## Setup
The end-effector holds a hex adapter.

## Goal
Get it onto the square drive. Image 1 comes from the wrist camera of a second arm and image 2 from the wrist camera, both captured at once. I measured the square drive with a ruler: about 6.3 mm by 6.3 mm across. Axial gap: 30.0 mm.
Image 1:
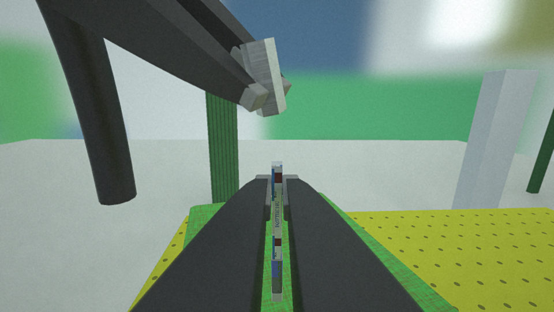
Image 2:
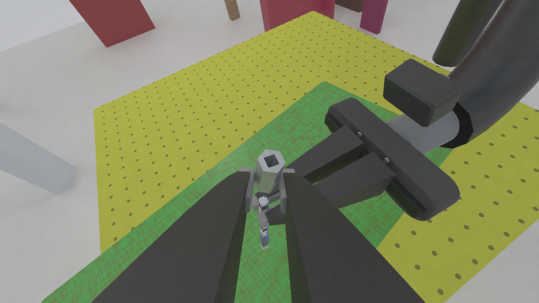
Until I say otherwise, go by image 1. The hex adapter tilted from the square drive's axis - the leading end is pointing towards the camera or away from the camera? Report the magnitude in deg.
2° away
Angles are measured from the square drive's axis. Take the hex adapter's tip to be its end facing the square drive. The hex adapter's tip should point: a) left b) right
a
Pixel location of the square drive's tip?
(276, 163)
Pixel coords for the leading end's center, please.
(271, 112)
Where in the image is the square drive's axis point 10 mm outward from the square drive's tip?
(276, 147)
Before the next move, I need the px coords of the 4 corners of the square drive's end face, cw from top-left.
(271, 161), (282, 161), (282, 166), (271, 166)
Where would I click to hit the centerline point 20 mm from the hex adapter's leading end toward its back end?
(263, 71)
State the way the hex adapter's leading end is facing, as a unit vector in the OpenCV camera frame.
[0.20, 0.87, 0.45]
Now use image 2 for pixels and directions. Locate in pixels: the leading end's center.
(264, 183)
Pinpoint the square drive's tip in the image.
(263, 200)
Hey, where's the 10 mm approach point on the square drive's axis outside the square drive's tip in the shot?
(263, 194)
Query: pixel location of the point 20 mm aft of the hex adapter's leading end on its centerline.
(268, 170)
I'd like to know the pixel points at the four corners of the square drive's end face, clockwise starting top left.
(258, 198), (265, 195), (269, 201), (261, 205)
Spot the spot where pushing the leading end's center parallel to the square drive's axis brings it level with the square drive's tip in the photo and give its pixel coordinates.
(265, 202)
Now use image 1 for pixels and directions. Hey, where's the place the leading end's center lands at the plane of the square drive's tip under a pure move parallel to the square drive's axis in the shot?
(272, 163)
